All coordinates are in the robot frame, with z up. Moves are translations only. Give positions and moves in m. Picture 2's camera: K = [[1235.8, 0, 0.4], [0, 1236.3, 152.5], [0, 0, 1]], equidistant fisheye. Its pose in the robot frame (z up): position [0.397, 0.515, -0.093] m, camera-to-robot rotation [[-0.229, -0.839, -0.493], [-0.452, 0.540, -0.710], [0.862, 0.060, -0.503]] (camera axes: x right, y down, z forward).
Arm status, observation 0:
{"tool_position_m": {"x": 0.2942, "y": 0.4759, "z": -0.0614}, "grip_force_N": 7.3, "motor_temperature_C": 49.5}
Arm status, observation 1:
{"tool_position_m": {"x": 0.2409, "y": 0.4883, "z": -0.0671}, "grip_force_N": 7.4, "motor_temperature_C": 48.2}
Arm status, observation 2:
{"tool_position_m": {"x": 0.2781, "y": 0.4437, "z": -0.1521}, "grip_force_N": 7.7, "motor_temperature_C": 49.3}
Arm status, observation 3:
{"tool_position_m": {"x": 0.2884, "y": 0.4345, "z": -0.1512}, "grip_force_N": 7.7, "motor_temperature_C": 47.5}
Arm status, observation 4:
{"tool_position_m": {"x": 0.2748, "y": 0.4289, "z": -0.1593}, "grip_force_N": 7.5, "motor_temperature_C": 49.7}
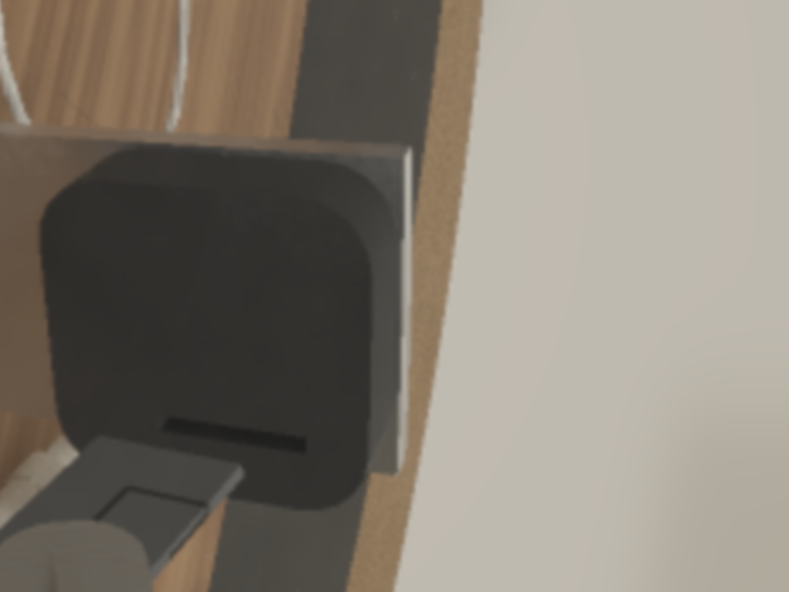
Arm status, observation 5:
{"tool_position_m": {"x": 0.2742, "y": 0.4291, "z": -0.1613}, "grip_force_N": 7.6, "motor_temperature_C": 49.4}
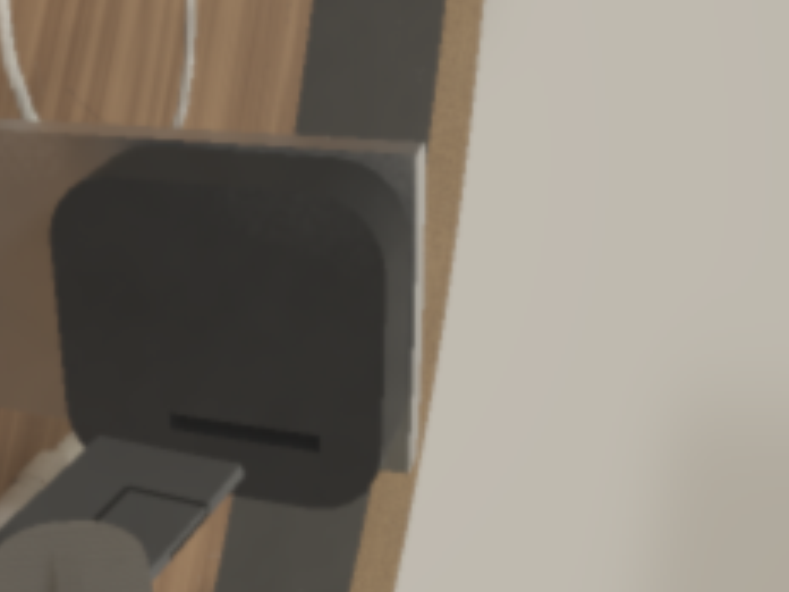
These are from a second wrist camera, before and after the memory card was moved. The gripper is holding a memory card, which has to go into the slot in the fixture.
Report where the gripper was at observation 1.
{"x": 0.2409, "y": 0.4883, "z": -0.0671}
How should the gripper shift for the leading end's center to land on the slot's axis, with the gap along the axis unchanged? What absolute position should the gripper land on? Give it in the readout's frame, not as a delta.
{"x": 0.2696, "y": 0.4303, "z": -0.1561}
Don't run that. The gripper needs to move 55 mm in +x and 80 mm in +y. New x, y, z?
{"x": 0.3292, "y": 0.5091, "z": -0.1613}
